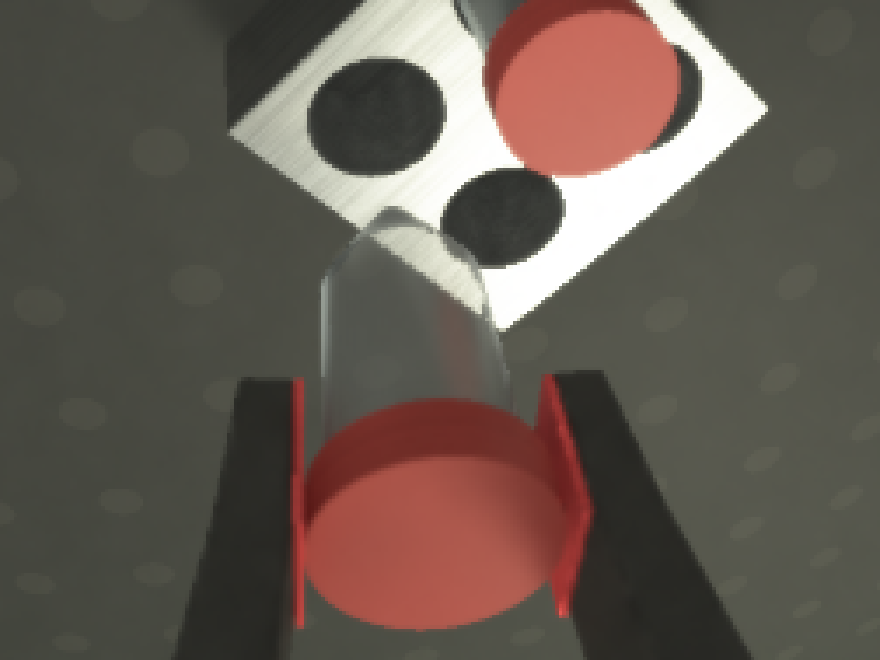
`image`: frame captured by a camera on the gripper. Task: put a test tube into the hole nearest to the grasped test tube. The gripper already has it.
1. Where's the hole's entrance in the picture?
(377, 119)
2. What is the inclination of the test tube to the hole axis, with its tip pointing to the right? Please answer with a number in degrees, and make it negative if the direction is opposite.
+3
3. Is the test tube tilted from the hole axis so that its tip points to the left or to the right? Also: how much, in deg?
3° right
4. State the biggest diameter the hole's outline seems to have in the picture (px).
142
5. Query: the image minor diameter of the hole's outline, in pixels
118
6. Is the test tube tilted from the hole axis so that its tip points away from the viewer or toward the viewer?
away
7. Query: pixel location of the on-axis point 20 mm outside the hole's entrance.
(389, 169)
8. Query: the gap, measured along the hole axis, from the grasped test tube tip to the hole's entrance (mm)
37.8
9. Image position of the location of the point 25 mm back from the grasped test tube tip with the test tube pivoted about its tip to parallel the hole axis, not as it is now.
(412, 306)
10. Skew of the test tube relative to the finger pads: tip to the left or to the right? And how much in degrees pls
0°
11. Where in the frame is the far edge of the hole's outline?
(390, 174)
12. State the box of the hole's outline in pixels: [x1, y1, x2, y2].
[306, 57, 446, 177]
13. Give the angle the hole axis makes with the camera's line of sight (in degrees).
33
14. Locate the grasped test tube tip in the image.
(392, 221)
